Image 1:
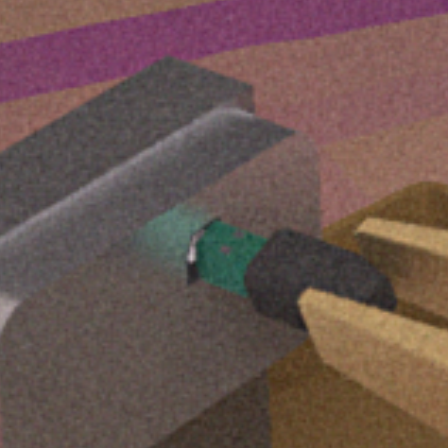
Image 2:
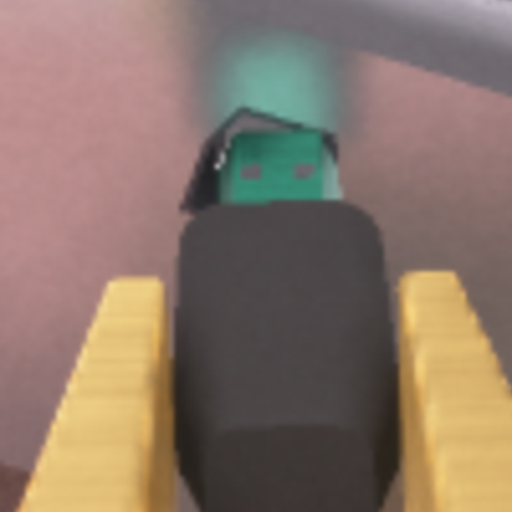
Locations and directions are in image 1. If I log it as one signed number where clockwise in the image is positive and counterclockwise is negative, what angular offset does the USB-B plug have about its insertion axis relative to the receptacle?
-21°
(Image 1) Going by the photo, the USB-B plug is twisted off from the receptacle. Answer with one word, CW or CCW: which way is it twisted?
CCW
